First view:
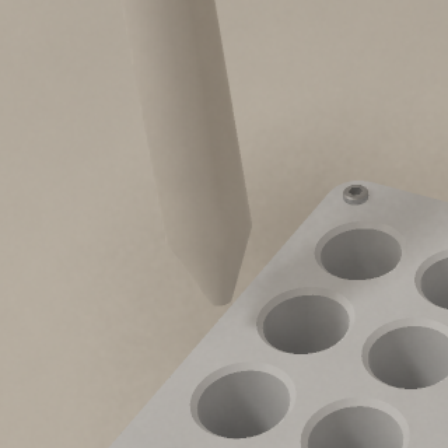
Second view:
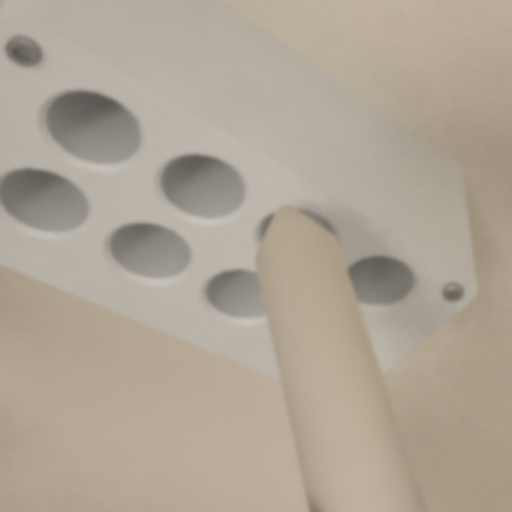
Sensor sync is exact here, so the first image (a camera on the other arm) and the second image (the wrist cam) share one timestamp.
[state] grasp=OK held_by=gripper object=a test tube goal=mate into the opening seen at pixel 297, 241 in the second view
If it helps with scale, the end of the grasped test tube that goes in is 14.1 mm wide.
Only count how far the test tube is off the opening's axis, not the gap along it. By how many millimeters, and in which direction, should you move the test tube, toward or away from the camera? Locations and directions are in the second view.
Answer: 13.4 mm away from the camera
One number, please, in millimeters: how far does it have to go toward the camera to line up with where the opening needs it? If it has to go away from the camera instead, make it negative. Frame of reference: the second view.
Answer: -13.4 mm
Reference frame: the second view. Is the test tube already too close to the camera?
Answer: Yes
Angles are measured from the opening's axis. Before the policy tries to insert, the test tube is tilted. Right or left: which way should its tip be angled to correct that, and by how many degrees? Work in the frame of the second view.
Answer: Right, 13.1 degrees
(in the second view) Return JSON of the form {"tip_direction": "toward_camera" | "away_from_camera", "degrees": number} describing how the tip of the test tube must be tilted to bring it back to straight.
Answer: {"tip_direction": "toward_camera", "degrees": 4.1}
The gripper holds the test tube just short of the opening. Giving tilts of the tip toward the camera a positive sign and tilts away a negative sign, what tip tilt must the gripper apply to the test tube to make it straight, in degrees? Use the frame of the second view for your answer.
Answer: +4.1°
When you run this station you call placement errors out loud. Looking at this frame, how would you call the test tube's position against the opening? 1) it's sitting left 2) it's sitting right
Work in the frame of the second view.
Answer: 1
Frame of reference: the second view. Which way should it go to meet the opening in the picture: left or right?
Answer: Right
